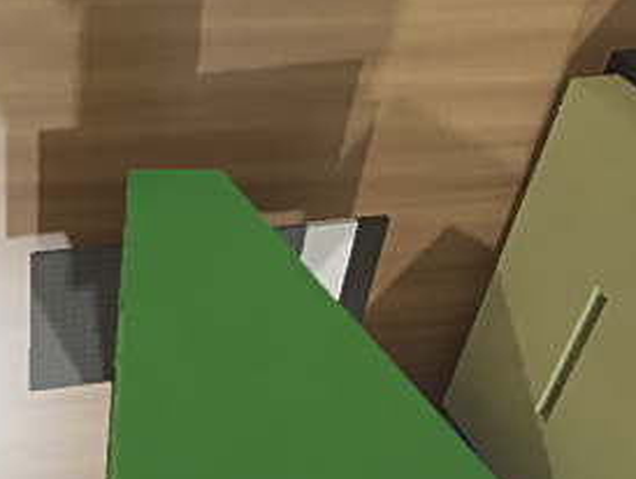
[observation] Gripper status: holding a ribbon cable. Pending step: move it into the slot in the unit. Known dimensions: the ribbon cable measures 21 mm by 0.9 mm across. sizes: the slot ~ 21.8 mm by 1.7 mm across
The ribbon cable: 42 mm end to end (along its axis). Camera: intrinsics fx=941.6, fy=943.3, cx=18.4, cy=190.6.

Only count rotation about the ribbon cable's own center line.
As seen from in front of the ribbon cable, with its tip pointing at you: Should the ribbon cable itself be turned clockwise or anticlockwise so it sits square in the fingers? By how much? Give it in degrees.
2° anticlockwise
